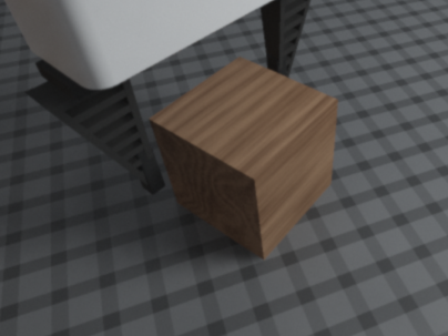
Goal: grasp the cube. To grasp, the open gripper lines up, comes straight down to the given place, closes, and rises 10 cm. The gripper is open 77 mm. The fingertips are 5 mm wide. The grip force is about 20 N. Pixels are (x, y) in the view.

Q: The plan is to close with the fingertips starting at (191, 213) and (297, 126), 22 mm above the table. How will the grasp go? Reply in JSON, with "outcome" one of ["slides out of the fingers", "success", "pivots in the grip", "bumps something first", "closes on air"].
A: {"outcome": "success"}
